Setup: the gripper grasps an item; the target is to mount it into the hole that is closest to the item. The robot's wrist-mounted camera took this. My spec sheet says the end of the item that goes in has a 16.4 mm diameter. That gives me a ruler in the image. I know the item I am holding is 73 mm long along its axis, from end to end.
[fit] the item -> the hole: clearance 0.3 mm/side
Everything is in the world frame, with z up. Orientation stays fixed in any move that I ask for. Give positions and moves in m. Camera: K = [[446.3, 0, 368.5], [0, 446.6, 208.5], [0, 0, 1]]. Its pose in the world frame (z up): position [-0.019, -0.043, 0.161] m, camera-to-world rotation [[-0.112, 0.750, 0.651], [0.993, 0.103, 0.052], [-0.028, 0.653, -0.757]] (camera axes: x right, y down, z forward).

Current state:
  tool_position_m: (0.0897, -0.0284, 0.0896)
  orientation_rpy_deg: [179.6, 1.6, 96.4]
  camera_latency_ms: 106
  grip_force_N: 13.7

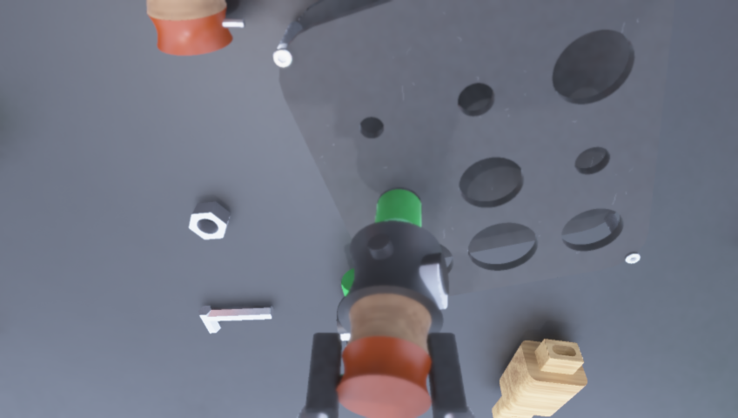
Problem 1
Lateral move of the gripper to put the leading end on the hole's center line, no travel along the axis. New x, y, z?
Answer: (0.0942, -0.0277, 0.0896)
